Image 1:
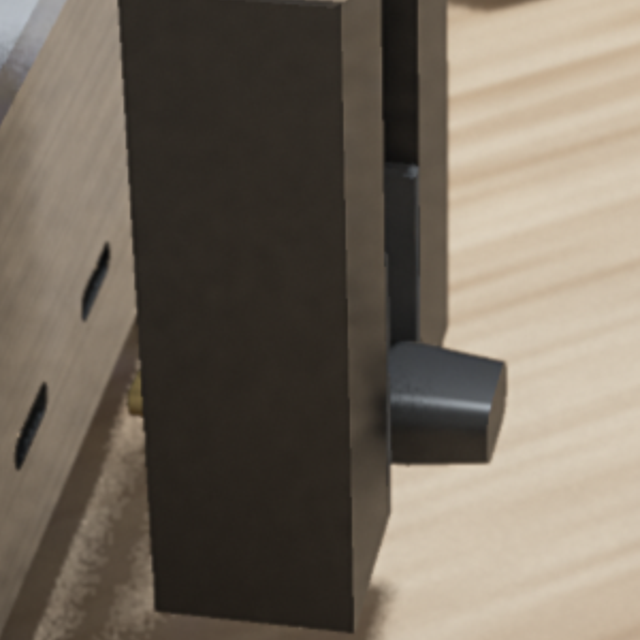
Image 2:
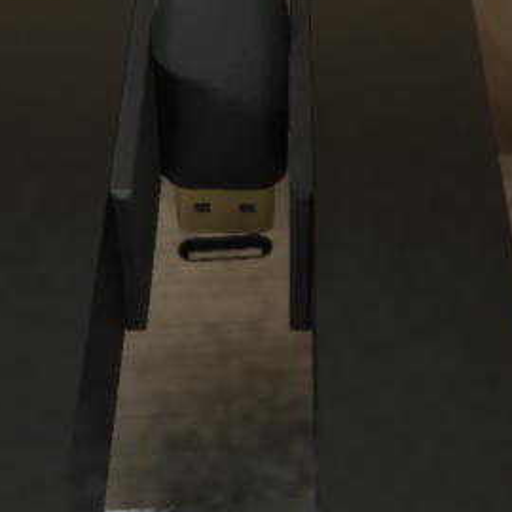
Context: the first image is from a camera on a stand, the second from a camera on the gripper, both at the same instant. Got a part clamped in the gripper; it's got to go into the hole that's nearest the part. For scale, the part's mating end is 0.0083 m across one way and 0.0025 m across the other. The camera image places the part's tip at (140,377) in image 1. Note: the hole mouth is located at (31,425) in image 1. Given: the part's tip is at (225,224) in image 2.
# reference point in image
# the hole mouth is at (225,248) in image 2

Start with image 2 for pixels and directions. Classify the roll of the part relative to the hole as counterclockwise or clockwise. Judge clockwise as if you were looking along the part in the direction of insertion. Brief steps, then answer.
Across its leading end, its midline runs from (177,224) to (273,225)
Matched to the hole, that would run from (177,227) to (273,222)
So it's rolled about 5° clockwise
=> clockwise
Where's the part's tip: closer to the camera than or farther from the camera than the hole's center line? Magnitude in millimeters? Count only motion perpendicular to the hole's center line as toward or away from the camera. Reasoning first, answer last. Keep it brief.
Image 2: leading end at (225,224), hole at (225,248)
Image 1: leading end at (140,377), hole at (31,425)
Let g be the gap along the axis, d the offset away from image 2's camera, and s the offset to the right in image 2
s ≈ 0.1 mm
In image 2 it looks 2.0 mm out along the axis: 0.68 g + 0.73 d = 2.0
In image 1 it looks 7.7 mm out along the axis: 0.96 g + 0.18 d - 0.21 s = 7.7
Solving: g = 9.1 mm, d = -5.8 mm
=> closer, 5.8 mm
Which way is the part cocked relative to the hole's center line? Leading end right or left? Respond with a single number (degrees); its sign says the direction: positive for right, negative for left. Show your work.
Leading end at (225,224)
20 mm back along its center line: (221,41)
If it were straight, that would be at (219,40)
The difference has a component of 2.1 px right
At about 13.24 px/mm, that's 2.1 / 13.24 = 0.2 mm
Its tail end leans asin(0.2 / 20) = 1° that way, so its leading end points left
=> -1
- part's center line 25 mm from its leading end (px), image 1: (466,409)
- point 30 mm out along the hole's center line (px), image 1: (414,464)
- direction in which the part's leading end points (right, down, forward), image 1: [-0.98, -0.08, 0.16]
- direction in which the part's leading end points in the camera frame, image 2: [-0.02, 0.74, 0.67]
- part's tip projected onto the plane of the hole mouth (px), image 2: (228,295)
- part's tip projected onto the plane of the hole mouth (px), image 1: (24,366)
